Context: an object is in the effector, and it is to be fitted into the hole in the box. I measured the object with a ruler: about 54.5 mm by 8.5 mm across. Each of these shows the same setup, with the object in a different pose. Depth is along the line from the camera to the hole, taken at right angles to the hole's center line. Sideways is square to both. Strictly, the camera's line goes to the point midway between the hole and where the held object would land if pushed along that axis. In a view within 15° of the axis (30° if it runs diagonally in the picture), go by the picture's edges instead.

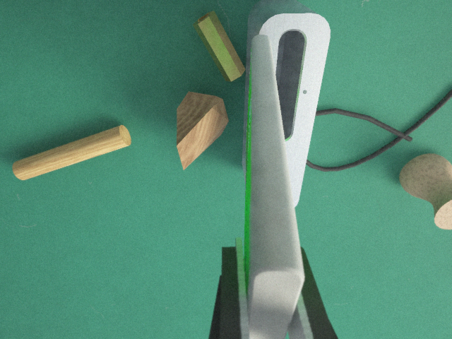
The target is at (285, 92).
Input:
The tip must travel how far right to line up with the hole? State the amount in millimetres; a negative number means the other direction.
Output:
13
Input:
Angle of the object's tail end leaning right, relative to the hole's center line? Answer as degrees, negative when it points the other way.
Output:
-8
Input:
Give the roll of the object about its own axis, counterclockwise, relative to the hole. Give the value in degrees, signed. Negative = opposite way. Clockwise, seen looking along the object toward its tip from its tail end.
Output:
0
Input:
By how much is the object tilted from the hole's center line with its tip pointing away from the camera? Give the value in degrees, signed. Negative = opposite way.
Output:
-1
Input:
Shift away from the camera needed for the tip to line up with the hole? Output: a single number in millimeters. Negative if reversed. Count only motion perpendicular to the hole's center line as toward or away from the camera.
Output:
9
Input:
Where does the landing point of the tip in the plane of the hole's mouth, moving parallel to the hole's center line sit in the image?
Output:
(256, 88)
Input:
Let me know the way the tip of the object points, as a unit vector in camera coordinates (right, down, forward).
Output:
[0.07, -0.66, 0.75]

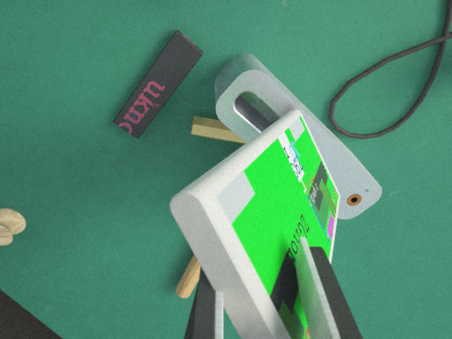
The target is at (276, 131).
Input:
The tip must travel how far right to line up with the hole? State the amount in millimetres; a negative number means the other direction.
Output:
-10
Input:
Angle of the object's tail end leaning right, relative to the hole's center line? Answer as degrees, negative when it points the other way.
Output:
-15
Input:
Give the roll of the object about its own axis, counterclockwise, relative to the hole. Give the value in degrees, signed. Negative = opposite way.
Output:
-16
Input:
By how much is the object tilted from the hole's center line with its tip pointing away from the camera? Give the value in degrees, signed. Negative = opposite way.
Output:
23
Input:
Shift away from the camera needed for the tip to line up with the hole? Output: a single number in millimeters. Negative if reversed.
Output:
-17
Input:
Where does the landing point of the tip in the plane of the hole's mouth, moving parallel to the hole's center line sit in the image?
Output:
(306, 145)
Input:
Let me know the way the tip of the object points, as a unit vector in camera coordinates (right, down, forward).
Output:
[0.38, -0.32, 0.87]

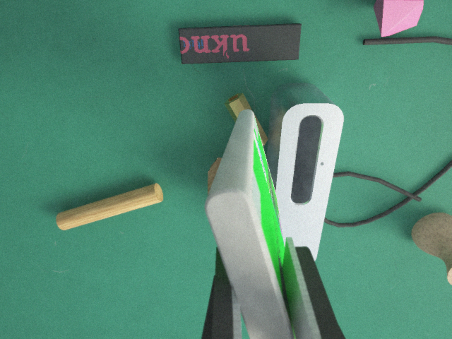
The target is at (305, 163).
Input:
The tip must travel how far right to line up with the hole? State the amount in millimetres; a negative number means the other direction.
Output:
24
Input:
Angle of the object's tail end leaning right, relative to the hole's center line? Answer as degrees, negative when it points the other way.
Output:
-1
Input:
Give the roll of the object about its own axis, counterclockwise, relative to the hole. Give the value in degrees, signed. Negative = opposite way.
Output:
17
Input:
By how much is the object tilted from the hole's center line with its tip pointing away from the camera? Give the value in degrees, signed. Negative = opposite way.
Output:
12
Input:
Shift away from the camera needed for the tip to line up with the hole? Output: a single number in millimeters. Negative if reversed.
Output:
19
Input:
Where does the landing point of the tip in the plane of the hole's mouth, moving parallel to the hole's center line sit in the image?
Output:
(256, 151)
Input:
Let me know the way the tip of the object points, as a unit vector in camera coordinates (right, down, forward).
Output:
[0.10, -0.32, 0.94]

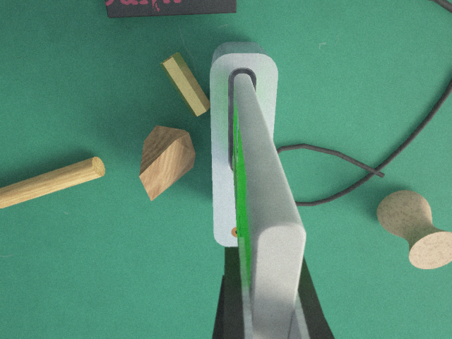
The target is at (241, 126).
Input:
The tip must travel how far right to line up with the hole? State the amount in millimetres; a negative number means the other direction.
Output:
0
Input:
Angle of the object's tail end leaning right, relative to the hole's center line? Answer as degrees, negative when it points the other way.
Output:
0
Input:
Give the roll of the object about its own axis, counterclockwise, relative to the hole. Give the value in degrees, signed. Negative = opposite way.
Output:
0
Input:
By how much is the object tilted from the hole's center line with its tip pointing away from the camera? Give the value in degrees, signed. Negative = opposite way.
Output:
0
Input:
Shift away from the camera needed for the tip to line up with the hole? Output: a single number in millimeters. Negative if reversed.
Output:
0
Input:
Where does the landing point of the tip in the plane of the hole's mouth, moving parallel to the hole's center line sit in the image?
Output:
(241, 126)
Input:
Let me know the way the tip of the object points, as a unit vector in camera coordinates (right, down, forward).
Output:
[0.00, -0.49, 0.87]

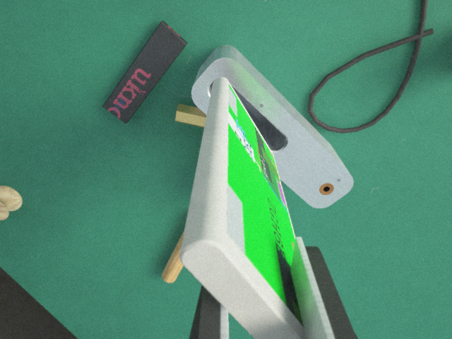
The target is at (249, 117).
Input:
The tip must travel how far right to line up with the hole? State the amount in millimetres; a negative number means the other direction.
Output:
3
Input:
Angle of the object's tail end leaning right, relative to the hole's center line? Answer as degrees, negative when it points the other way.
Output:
0
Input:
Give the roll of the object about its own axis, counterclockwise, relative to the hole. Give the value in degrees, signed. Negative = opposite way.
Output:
-15
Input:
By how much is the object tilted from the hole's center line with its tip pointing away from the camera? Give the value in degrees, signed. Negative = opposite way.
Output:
0
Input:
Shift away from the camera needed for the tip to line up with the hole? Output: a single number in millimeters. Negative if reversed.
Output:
4
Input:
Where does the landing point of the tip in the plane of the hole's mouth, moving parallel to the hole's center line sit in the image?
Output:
(243, 111)
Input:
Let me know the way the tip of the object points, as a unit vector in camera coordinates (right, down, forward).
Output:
[0.02, -0.51, 0.86]

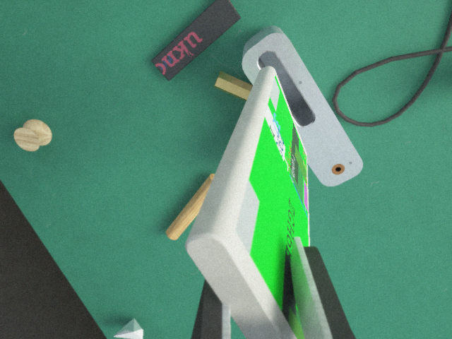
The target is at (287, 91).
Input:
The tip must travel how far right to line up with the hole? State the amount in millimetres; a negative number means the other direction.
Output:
6
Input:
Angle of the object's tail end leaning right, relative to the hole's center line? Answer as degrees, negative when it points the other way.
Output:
-8
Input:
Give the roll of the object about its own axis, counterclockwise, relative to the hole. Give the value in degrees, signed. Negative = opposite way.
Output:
-12
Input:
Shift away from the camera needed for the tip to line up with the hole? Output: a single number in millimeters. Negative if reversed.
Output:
4
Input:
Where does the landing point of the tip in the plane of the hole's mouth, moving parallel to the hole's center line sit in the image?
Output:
(276, 88)
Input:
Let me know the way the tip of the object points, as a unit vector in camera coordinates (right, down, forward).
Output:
[0.21, -0.54, 0.82]

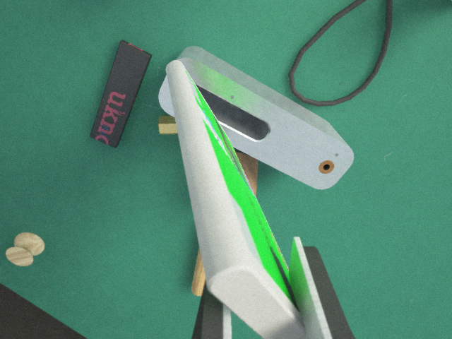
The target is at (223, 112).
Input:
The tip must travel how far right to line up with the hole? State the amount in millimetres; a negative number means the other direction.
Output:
12
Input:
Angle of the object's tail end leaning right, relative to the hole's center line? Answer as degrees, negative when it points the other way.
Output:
12
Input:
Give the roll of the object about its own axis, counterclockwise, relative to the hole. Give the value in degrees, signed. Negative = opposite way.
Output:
-32
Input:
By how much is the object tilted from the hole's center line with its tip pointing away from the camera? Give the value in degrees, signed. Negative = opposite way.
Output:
-5
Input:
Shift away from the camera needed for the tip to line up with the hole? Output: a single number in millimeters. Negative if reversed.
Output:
6
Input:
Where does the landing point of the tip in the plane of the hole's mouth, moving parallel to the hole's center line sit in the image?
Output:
(202, 99)
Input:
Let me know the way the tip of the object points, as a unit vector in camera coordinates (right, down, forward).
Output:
[-0.21, -0.58, 0.79]

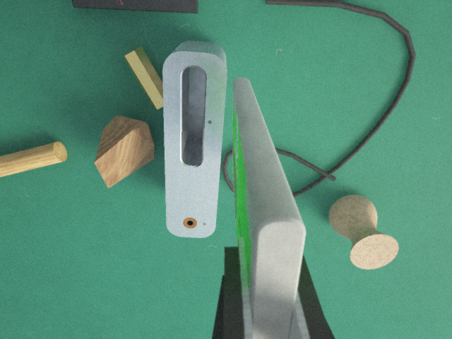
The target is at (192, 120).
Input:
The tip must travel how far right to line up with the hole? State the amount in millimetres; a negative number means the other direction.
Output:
-26
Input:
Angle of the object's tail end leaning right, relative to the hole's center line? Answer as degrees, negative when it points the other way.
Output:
0
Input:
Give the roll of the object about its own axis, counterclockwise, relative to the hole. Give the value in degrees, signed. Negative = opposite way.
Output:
4
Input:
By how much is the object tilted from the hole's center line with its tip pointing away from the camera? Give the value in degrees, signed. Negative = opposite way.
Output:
1
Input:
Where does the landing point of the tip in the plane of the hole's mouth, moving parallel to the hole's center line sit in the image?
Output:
(239, 122)
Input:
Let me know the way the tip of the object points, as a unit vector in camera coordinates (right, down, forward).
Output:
[0.00, -0.48, 0.88]
